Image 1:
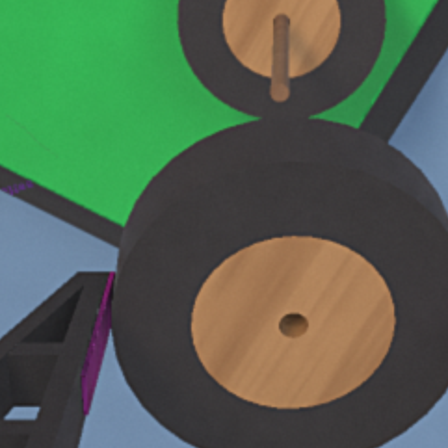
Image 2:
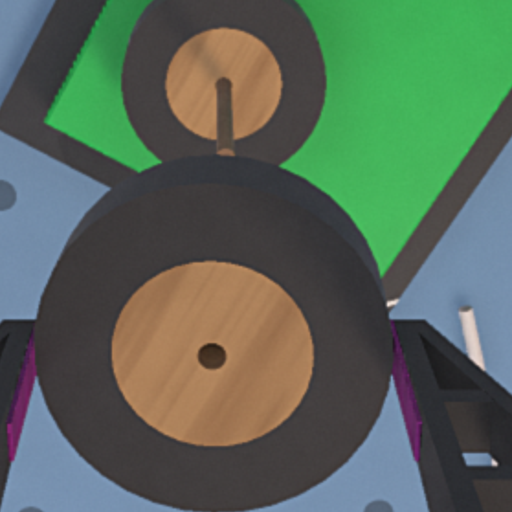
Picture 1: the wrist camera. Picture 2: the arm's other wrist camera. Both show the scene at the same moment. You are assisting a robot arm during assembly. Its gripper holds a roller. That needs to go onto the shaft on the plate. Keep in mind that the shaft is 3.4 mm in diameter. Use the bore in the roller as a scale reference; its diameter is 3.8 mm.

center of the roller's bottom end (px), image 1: [287, 269]
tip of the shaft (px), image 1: [279, 92]
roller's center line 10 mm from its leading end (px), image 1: [291, 307]
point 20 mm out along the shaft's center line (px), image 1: [278, 130]
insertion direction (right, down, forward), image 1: [0.00, -0.41, 0.91]
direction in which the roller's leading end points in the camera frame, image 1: [-0.06, -0.47, 0.88]
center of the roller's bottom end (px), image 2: [217, 314]
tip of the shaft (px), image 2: [225, 157]
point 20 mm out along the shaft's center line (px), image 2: [226, 195]
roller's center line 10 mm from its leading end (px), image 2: [213, 343]
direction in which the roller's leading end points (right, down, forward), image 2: [0.06, -0.34, 0.94]
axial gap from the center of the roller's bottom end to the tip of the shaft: 70 mm
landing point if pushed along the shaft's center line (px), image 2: [216, 149]
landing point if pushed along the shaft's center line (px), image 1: [288, 101]

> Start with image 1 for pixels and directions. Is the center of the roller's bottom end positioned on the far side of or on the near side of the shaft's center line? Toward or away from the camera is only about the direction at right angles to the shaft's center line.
far side

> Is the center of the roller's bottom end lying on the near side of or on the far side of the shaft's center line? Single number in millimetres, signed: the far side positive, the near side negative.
2

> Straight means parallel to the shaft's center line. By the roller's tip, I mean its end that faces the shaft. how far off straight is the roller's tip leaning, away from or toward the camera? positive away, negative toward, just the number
-3.9°

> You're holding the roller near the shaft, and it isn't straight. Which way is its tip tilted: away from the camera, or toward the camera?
toward

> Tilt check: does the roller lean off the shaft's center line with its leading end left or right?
left
